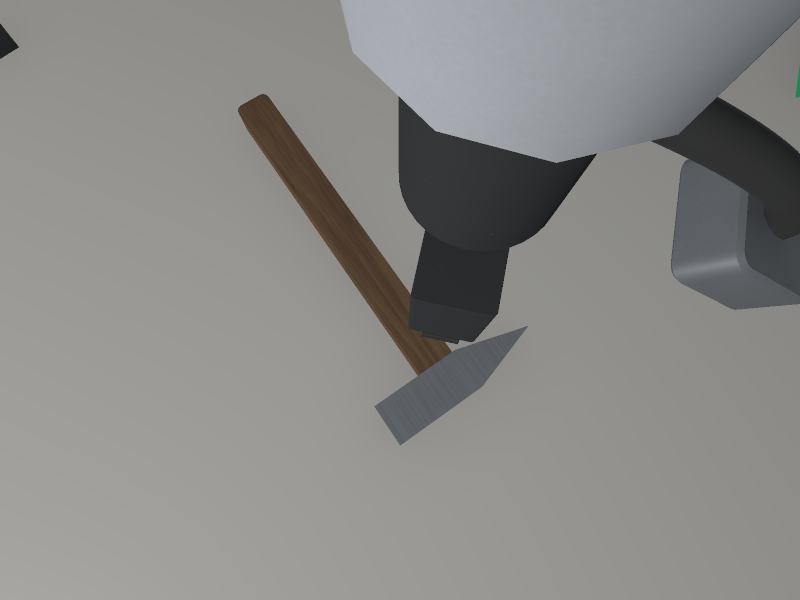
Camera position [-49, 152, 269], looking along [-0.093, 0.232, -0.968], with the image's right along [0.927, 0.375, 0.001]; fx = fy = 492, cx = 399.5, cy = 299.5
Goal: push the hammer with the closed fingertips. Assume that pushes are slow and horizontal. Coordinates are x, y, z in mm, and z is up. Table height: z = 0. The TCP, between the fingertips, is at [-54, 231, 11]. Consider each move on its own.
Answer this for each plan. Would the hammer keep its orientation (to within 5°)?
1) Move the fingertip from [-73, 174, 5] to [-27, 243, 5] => No.
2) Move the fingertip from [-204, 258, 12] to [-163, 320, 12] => No.
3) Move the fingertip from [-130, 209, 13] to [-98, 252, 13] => No.
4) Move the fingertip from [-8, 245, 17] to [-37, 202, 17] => Yes.
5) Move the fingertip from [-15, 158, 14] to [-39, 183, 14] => Yes.
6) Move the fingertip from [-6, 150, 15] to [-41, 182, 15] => Yes.
